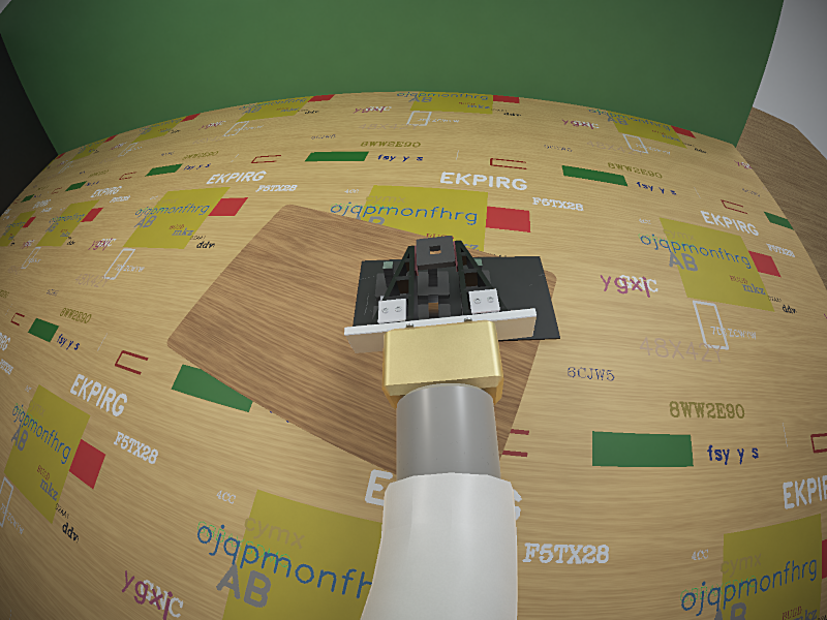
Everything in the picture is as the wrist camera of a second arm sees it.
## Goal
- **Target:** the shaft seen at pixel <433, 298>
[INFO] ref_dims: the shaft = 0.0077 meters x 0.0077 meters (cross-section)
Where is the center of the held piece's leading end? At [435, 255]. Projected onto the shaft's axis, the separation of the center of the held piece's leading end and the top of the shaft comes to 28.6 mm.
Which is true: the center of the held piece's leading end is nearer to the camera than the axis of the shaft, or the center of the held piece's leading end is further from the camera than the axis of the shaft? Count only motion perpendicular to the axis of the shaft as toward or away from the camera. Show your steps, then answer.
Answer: Lower end at [435, 255], shaft at [433, 298]
Gap along the axis ≈ 28.6 mm
Pushed straight on, it lands at [436, 280]
Its miss has a component of 17.9 px further from the camera
Scale that way ≈ 1.0 px/mm
Offset = 17.9 / 1.0 = 17.9 mm
So: Further

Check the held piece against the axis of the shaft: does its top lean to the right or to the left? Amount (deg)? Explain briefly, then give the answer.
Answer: Lower end at [435, 255]
10 mm back along its center line: [434, 245]
If it were straight, that would be at [435, 245]
The difference has a component of 1.3 px to the left
At about 1.41 px/mm, that's 1.3 / 1.41 = 0.9 mm
Its top leans asin(0.9 / 10) = 5° that way, so its lower end points to the right
So: 5° left

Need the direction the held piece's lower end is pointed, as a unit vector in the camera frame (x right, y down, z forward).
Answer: [0.16, 0.59, 0.79]
